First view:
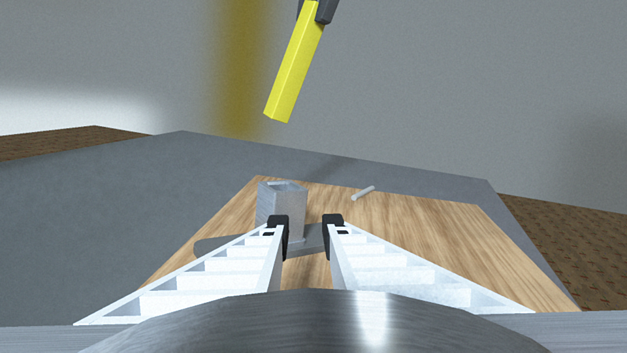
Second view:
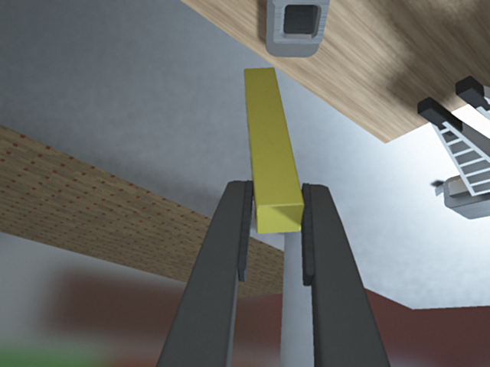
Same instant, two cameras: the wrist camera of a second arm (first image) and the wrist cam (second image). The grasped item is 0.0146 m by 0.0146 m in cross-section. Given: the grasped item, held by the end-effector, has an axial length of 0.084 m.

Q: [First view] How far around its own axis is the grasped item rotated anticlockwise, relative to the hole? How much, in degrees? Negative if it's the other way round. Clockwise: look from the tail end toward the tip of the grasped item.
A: 0.0
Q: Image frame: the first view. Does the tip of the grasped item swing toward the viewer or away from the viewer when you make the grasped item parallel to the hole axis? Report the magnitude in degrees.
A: 0.5° away
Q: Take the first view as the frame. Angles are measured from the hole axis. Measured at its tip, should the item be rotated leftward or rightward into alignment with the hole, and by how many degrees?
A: Rightward, 15.6°
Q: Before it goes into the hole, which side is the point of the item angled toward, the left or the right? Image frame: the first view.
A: It's angled toward the left.
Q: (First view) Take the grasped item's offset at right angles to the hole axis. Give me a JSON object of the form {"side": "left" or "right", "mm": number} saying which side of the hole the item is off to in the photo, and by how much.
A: {"side": "left", "mm": 10.2}
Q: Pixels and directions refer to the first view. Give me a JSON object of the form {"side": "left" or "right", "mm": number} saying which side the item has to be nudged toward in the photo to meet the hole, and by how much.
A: {"side": "right", "mm": 10.2}
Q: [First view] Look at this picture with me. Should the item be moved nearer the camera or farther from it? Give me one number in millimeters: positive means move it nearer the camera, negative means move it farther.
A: +17.1 mm
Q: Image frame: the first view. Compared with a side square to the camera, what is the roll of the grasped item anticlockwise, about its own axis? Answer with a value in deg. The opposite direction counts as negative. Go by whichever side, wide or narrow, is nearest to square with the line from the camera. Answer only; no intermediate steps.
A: 30.4
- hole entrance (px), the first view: x=283, y=185
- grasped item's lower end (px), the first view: x=275, y=118
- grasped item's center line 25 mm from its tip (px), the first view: x=287, y=86
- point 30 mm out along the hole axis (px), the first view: x=286, y=145
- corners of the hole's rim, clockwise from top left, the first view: x=266, y=183, x=287, y=181, x=299, y=188, x=278, y=190
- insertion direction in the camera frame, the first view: [-0.11, 0.96, 0.25]
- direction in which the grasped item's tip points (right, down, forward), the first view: [-0.37, 0.90, 0.20]
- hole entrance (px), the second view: x=299, y=21
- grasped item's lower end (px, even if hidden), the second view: x=259, y=81
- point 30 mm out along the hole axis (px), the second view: x=300, y=59
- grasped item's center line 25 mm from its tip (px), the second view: x=263, y=111
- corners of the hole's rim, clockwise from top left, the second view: x=284, y=6, x=318, y=6, x=313, y=36, x=282, y=35
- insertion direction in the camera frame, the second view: [0.07, -0.87, 0.48]
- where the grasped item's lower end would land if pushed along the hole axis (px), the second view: x=263, y=22
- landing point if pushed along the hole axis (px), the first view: x=269, y=178
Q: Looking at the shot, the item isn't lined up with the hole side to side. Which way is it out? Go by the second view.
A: Left
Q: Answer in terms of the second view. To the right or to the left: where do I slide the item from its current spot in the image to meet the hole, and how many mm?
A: To the right, 19.9 mm
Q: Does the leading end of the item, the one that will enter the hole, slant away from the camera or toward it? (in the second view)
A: away
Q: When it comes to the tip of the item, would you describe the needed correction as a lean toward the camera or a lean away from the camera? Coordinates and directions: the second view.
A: Toward
